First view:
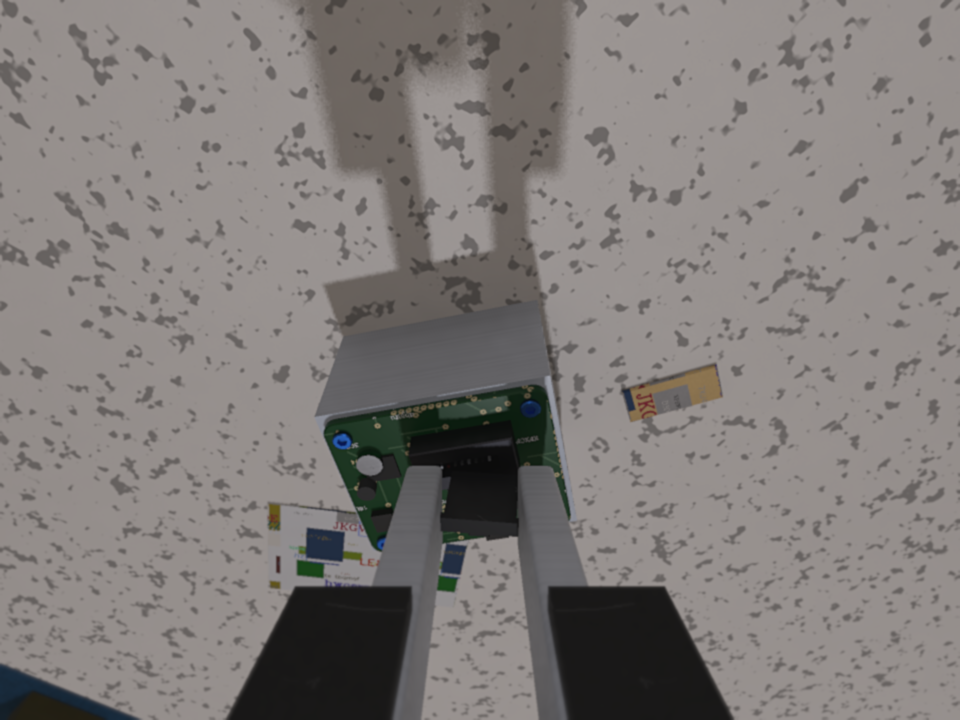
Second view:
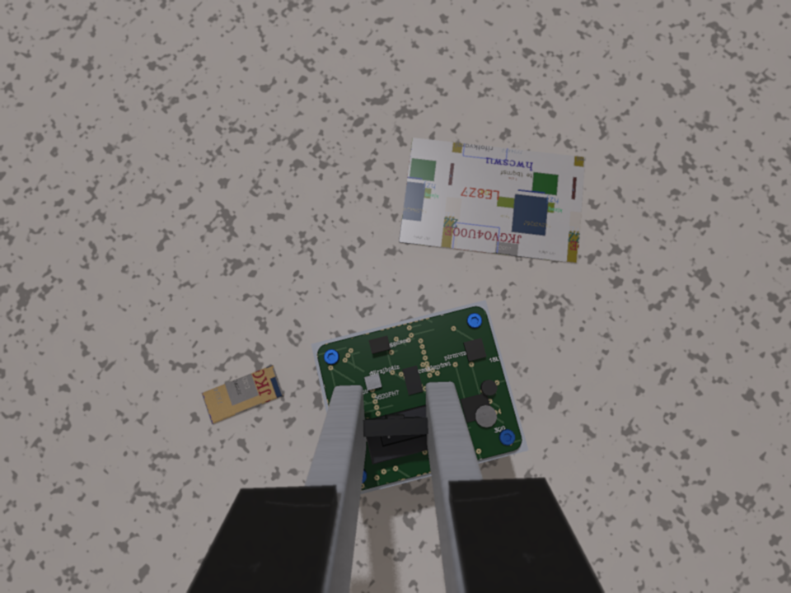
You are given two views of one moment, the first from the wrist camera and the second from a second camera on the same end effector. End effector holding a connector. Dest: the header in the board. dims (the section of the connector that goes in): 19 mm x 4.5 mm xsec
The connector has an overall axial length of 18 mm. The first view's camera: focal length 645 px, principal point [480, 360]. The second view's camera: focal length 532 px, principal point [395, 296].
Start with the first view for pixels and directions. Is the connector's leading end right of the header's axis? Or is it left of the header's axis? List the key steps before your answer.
Leading end at [485, 478], header at [465, 467]
Gap along the axis ≈ 1.1 mm
Pushed straight in, it lands at [485, 475]
Its miss has a component of 20.1 px right
Scale that way ≈ 3.53 px/mm
Offset = 20.1 / 3.53 = 5.7 mm
So: right

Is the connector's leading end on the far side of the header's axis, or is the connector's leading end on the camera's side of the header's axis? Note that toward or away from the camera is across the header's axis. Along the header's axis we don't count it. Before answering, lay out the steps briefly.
Leading end at [485, 478], header at [465, 467]
Gap along the axis ≈ 1.1 mm
Pushed straight in, it lands at [485, 475]
Its miss has a component of 8.2 px away from the camera
Scale that way ≈ 2.66 px/mm
Offset = 8.2 / 2.66 = 3.1 mm
So: far side

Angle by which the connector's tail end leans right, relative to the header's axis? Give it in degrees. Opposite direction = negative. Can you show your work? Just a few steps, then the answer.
Leading end at [485, 478]
10 mm back along its center line: [482, 503]
If it were straight, that would be at [485, 503]
The difference has a component of 3.7 px left
At about 3.7 px/mm, that's 3.7 / 3.7 = 1.0 mm
Its tail end leans asin(1.0 / 10) = 6° that way, so its leading end points right
So: -6

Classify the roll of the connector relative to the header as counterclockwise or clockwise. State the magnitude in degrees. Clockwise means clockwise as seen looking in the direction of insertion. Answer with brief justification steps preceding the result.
Across its leading end, its midline runs from [452, 475] to [519, 480]
Matched to the header, that would run from [453, 481] to [518, 475]
So it's rolled about 12° clockwise
So: 12 degrees clockwise
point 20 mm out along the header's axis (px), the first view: [463, 519]
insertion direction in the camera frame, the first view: [0.00, -0.53, 0.85]
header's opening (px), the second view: [408, 432]
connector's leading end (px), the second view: [391, 424]
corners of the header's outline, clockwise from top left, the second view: [378, 432], [433, 417], [437, 432], [382, 447]
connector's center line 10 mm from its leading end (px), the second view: [393, 425]
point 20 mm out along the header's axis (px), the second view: [408, 437]
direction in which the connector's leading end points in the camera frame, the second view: [-0.08, 0.18, 0.98]
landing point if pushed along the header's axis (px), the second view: [391, 423]
